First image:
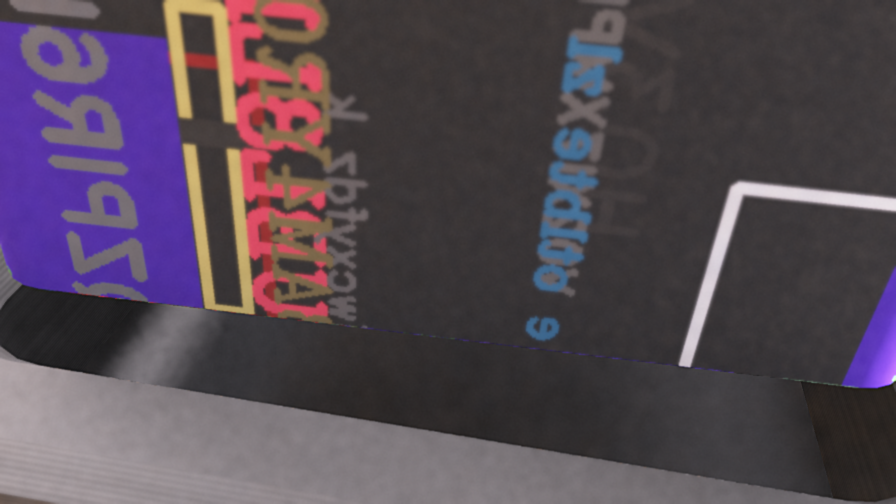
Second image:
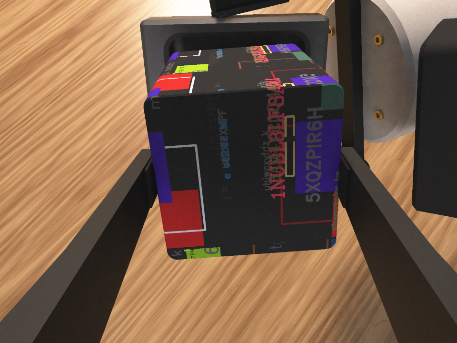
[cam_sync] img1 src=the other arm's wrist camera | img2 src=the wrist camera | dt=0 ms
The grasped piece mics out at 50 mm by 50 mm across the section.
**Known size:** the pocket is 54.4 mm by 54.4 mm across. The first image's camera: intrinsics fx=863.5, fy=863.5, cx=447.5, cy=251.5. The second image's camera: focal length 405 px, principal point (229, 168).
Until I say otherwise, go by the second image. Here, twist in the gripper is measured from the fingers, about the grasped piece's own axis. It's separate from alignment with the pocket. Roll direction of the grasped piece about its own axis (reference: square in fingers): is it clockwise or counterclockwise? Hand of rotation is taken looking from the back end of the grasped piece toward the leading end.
counterclockwise
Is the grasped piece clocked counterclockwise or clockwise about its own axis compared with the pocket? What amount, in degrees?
counterclockwise, 2.5 deg
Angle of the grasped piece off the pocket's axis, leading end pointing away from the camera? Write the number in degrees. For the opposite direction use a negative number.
-0.5
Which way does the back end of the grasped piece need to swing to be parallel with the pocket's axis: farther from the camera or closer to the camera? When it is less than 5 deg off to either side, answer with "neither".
neither
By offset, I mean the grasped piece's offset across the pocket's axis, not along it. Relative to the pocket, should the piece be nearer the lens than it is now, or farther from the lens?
Nearer
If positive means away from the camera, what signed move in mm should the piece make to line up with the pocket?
-1.2 mm
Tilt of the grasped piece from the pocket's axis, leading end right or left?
left
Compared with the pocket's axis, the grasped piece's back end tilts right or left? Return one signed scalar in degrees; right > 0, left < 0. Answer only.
2.2
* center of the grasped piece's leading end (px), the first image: (477, 128)
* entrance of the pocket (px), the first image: (488, 167)
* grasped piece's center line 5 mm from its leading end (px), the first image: (482, 67)
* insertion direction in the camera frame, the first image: [-0.08, 0.83, 0.55]
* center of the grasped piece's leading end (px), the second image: (237, 109)
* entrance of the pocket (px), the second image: (237, 104)
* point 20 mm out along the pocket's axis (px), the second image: (237, 119)
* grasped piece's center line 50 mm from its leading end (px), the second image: (245, 159)
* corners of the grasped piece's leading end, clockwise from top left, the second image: (169, 52), (298, 42), (297, 160), (184, 168)
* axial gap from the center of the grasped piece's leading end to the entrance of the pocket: 3.3 mm
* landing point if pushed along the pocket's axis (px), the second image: (237, 107)
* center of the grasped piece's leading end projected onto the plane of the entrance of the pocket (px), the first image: (473, 165)
